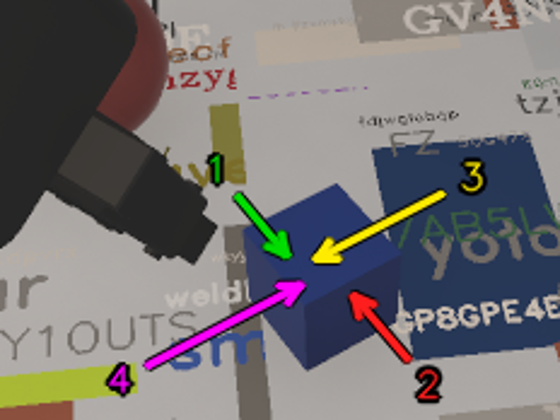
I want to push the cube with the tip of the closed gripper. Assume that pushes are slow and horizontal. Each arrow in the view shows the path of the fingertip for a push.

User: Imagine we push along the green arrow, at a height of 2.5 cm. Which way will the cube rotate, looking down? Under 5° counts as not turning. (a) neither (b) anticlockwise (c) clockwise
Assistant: b
